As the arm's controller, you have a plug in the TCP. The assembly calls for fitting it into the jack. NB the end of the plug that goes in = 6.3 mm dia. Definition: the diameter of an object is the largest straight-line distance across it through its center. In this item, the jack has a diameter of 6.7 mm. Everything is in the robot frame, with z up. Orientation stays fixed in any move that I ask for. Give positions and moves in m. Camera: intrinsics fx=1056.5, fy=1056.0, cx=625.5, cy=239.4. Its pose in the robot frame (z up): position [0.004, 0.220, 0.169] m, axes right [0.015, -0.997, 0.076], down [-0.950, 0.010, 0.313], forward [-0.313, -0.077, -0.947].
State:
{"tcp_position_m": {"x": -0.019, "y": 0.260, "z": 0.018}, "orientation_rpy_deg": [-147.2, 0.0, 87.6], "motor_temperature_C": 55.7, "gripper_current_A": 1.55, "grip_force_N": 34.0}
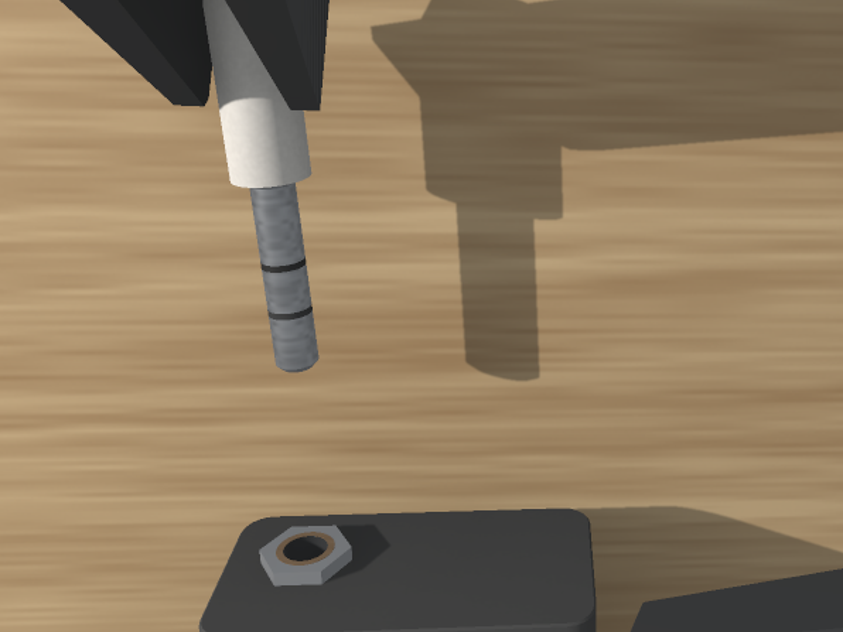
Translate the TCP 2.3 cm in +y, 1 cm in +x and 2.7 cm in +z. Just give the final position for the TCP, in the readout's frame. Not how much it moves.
{"x": -0.009, "y": 0.283, "z": 0.045}
